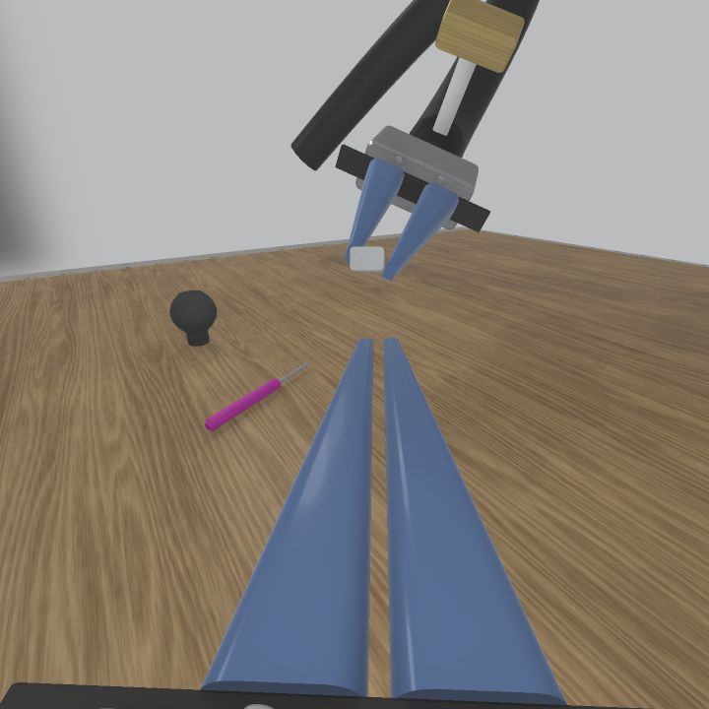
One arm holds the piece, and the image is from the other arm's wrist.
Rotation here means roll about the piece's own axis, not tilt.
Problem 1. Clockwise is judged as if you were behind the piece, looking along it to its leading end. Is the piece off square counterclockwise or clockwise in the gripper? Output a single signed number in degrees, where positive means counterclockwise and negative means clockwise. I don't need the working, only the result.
-23.6
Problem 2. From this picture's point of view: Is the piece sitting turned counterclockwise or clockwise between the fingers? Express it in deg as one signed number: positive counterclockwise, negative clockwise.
23.6
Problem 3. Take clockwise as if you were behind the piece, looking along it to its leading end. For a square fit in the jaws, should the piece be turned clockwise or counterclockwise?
Counterclockwise
